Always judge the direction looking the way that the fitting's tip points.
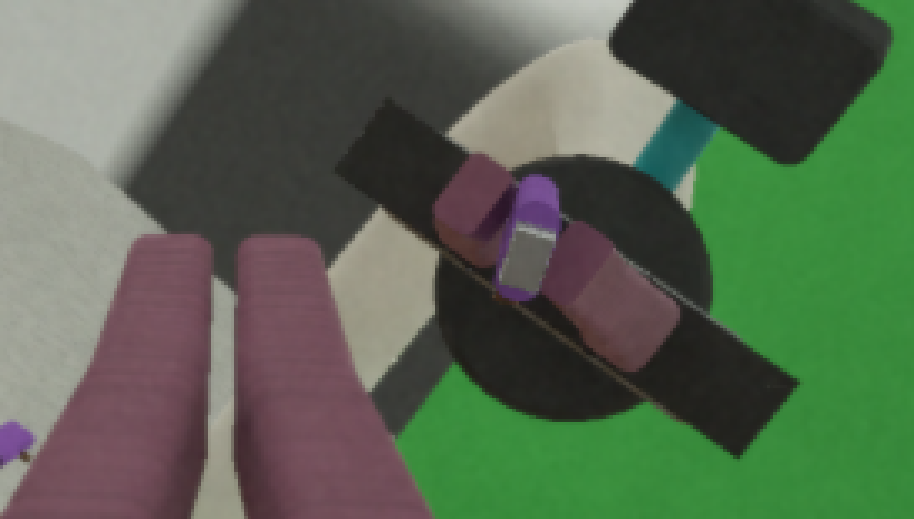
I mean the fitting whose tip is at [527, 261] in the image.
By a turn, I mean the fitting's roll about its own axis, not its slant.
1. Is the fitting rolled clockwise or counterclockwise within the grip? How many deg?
17.8° clockwise
